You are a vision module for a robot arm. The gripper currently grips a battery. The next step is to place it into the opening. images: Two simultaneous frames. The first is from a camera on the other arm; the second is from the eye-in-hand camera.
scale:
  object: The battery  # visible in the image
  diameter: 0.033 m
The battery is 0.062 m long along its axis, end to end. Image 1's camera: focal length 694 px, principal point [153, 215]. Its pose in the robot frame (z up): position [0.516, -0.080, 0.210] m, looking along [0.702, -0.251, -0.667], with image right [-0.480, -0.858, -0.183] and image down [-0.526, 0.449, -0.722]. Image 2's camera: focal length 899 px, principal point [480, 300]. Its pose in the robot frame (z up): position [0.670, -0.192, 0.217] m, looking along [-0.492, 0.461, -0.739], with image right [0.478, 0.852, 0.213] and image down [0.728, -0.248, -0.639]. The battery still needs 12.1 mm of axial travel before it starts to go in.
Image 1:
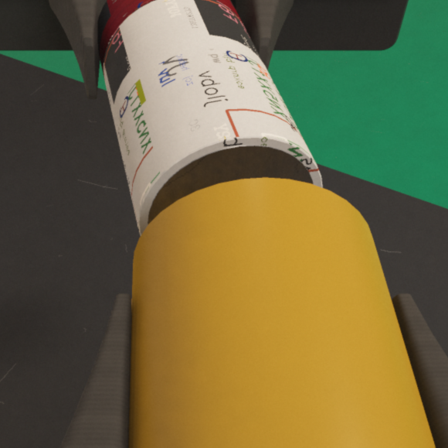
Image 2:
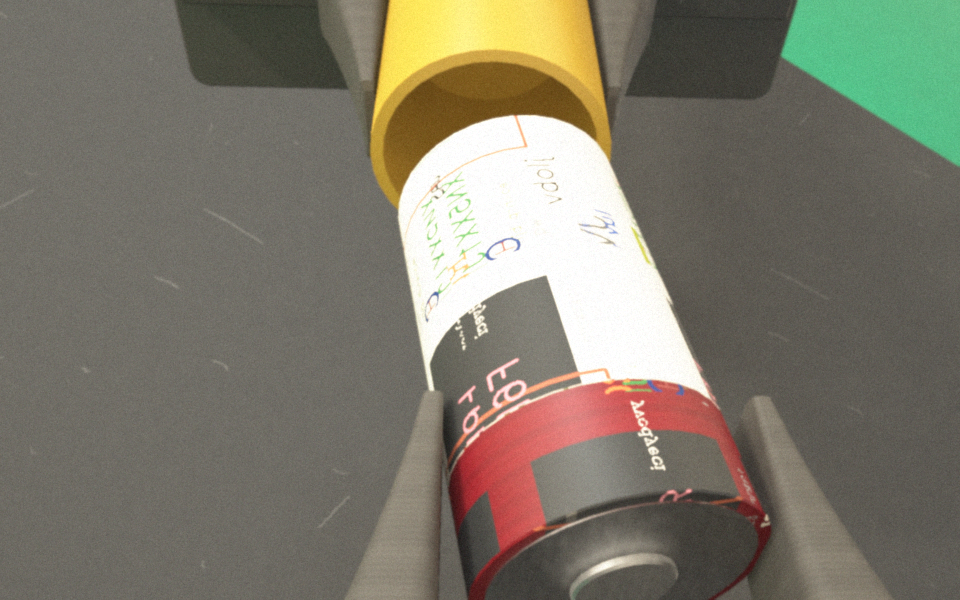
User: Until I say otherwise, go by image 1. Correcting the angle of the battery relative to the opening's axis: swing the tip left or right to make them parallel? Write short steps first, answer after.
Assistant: Tip at [231, 212]
50 mm back along its center line: [174, 56]
If it were straight, that would be at [214, 53]
The difference has a component of 39.3 px left
At about 4.47 px/mm, that's 39.3 / 4.47 = 8.8 mm
Its rear end leans asin(8.8 / 50) = 10° that way, so its tip points right
=> left
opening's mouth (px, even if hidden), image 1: [251, 265]
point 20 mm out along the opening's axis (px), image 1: [240, 181]
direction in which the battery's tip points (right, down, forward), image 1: [0.18, 0.70, -0.69]
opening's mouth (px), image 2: [490, 156]
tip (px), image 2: [506, 205]
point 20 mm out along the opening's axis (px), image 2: [492, 240]
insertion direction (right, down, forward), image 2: [0.00, -0.72, 0.69]
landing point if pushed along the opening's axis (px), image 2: [505, 156]
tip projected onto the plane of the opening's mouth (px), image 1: [237, 265]
